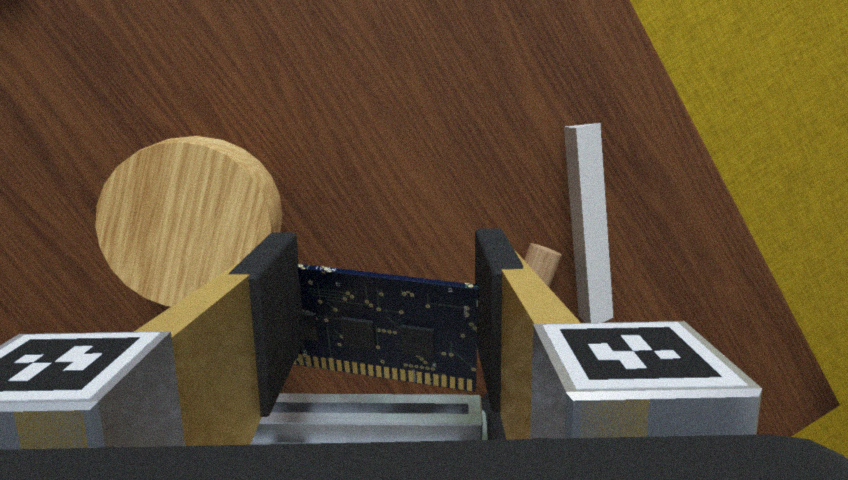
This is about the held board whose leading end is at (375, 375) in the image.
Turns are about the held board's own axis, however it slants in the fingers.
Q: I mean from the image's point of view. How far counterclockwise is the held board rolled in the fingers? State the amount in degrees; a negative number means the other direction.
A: -13.6

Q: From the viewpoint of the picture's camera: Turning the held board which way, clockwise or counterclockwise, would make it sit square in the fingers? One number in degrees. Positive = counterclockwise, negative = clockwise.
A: 13.6
